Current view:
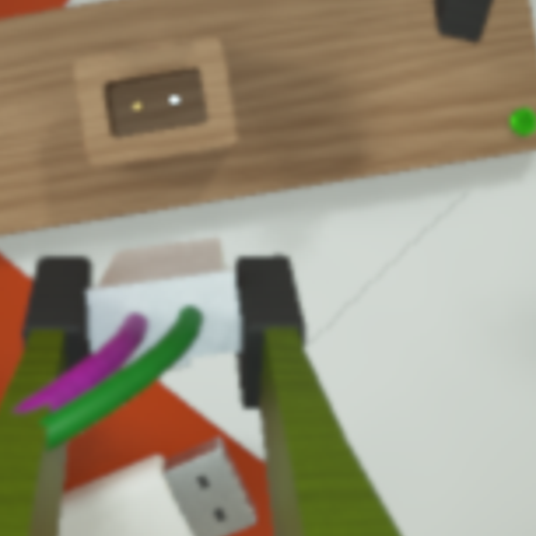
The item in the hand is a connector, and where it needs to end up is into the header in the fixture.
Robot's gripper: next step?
Swing the connector's tail end 3° toward the top of the picture, pivoting on its tip. Move the connector 3 mm to the left and 24 mm toward the top of the picture. Then push it straight in.

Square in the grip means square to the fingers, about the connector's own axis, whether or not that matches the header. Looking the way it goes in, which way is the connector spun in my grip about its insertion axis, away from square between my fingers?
Counterclockwise

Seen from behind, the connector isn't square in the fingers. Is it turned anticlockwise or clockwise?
anticlockwise
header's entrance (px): (155, 102)
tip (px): (171, 273)
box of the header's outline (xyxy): [101, 66, 209, 139]
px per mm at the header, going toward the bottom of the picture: 6.4
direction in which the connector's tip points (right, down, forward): [0.03, -0.12, 0.99]
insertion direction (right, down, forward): [0.04, -0.08, 1.00]

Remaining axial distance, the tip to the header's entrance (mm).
Can't tell exactly from nearly end-on: about 11 to 27 mm. A look from the side would settle it.
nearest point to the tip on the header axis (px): (147, 97)
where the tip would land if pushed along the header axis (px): (175, 257)
